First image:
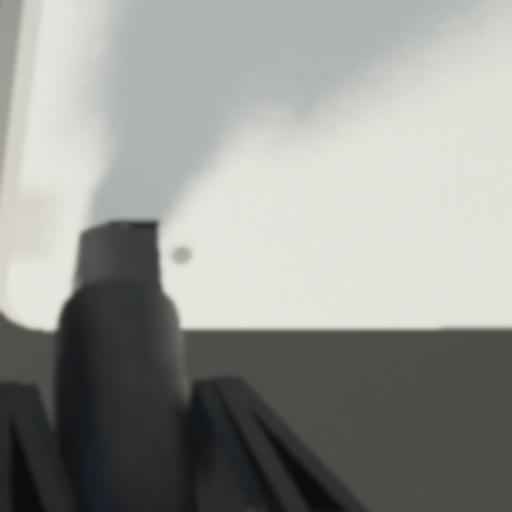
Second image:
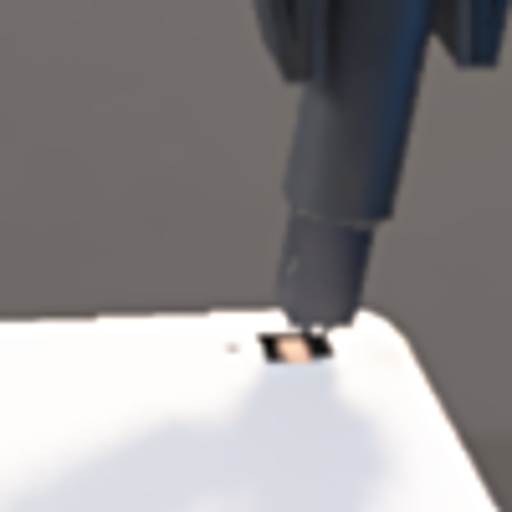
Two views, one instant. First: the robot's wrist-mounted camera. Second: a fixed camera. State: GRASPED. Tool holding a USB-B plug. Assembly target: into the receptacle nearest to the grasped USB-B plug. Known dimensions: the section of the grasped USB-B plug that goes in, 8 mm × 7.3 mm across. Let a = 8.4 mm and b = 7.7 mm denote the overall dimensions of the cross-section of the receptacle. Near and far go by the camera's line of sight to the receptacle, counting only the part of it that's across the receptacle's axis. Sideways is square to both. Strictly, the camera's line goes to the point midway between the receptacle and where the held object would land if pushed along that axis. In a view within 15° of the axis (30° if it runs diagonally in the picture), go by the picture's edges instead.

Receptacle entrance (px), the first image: [114, 255]
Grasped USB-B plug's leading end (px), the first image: [113, 258]
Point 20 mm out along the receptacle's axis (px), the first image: [154, 376]
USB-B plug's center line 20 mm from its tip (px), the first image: [118, 380]
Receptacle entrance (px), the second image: [296, 346]
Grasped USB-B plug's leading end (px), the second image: [314, 316]
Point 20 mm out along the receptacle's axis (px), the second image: [301, 160]
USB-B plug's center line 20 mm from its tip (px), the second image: [351, 130]
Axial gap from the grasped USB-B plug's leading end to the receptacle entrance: 4.2 mm
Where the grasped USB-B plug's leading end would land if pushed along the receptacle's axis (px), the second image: [313, 355]
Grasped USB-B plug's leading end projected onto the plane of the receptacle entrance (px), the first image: [105, 235]
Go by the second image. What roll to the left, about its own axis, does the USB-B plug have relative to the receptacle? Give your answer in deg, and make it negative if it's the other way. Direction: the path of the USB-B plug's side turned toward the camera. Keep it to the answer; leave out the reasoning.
1
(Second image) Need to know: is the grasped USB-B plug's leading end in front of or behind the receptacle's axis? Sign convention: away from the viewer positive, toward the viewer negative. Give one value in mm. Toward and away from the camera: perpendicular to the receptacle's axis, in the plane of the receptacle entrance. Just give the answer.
-2.2
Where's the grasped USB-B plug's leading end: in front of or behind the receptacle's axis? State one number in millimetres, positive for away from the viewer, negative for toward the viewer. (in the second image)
-2.2
